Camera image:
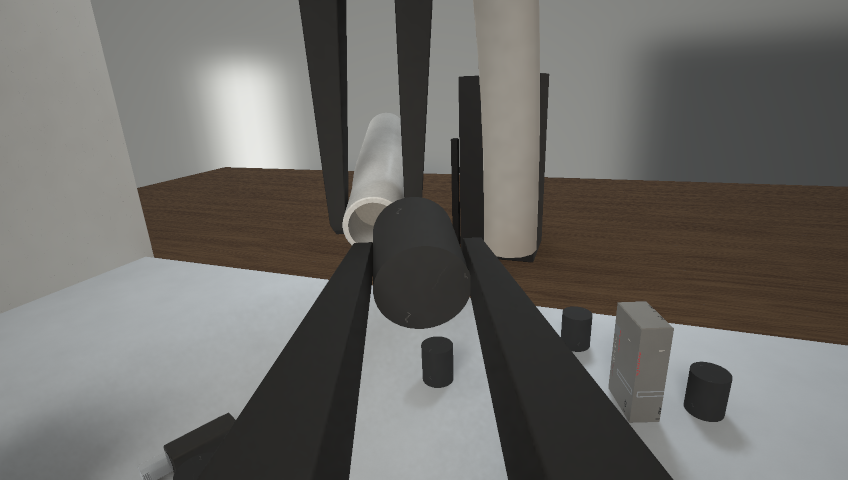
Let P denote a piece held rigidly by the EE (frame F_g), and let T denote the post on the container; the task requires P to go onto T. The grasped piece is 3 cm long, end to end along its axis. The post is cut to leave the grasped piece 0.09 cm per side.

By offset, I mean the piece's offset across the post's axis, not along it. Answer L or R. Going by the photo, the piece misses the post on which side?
R

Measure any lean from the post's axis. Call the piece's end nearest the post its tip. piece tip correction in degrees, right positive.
3

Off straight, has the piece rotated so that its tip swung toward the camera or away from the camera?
Toward the camera

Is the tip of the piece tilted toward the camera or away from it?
toward

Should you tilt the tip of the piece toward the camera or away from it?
away
